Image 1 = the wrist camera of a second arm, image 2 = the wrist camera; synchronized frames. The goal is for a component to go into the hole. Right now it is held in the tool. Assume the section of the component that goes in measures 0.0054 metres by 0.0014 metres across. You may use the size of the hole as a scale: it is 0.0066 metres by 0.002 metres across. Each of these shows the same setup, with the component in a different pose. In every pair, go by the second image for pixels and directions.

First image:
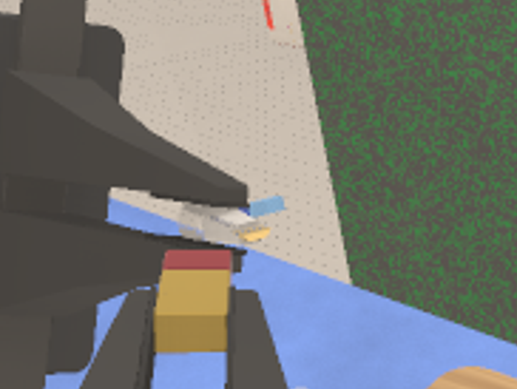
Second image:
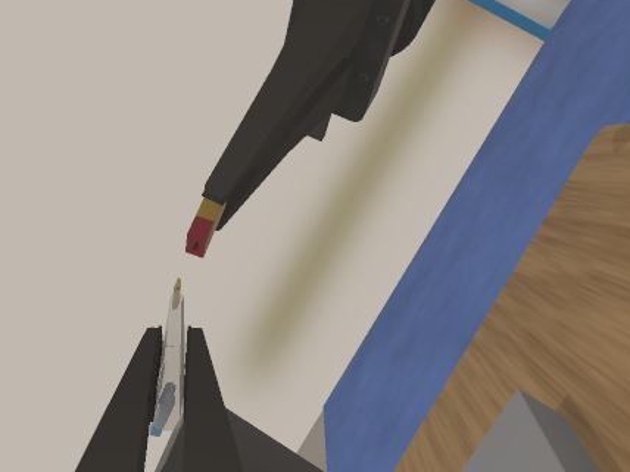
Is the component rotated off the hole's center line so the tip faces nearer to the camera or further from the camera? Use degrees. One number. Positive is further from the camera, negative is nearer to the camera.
17

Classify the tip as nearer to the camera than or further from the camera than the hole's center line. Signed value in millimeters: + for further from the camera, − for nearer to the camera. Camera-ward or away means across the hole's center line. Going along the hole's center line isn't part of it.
10

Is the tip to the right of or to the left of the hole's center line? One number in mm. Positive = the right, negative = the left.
0

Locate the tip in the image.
x=177, y=282

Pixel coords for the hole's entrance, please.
x=195, y=245

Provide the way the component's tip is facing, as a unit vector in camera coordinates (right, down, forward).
[-0.01, -0.52, 0.85]

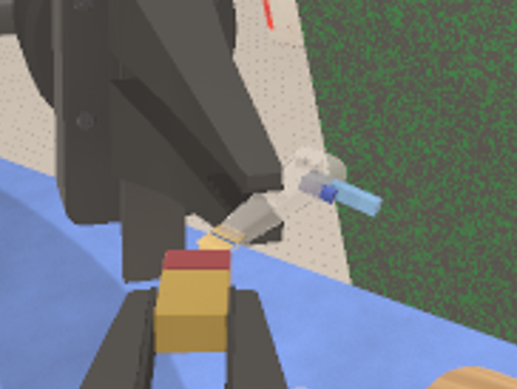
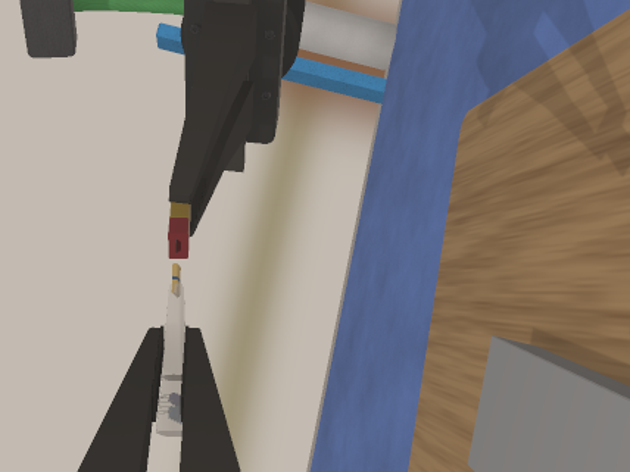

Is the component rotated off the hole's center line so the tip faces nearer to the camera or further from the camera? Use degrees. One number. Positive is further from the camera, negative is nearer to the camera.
-26

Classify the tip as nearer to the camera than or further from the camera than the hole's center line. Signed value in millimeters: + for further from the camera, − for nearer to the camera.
1

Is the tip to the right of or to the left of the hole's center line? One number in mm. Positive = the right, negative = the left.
0

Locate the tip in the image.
x=177, y=265

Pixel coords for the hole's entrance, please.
x=178, y=246

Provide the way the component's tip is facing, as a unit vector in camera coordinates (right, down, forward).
[-0.01, -0.84, 0.54]

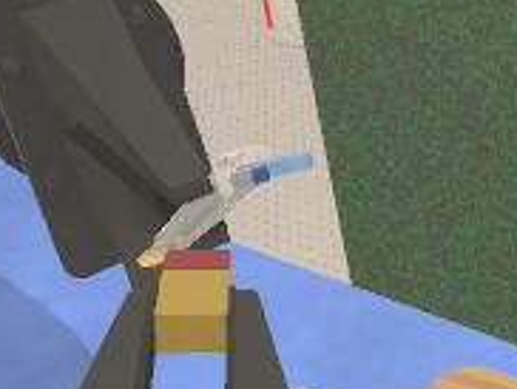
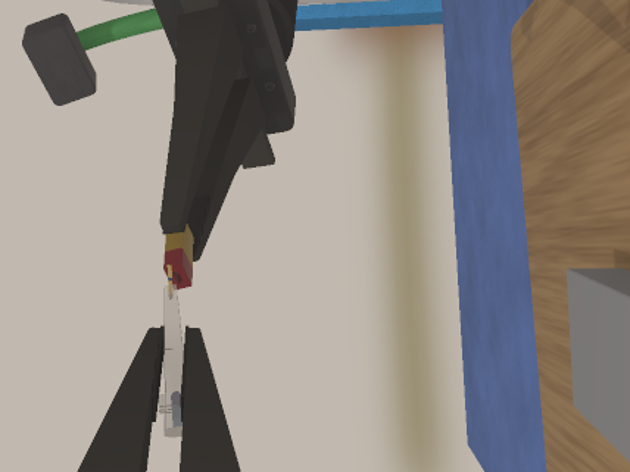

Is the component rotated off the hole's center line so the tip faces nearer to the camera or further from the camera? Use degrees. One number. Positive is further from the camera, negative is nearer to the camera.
-19

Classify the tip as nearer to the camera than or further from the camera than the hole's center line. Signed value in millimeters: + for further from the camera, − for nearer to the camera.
-8

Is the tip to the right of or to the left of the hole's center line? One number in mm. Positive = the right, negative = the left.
-3

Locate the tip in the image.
x=169, y=267

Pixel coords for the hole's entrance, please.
x=178, y=277

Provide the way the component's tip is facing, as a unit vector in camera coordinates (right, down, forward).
[-0.10, -0.79, 0.60]

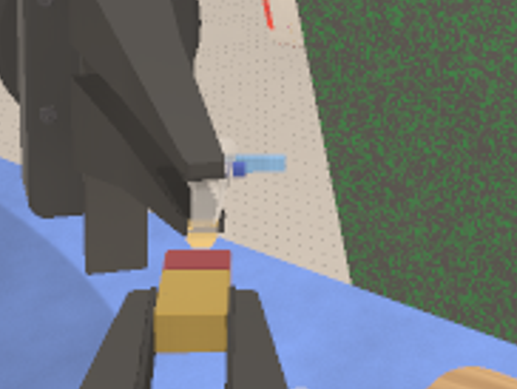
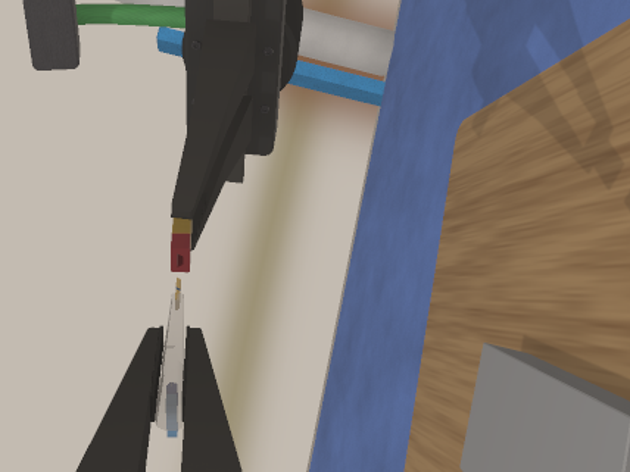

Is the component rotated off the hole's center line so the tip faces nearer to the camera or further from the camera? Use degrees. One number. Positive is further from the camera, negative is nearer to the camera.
0

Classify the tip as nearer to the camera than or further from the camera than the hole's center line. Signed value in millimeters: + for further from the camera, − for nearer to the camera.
0

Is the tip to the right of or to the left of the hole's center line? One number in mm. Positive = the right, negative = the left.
0

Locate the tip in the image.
x=178, y=282

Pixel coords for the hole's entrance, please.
x=180, y=260

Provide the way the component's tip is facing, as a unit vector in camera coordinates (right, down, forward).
[-0.01, -0.52, 0.85]
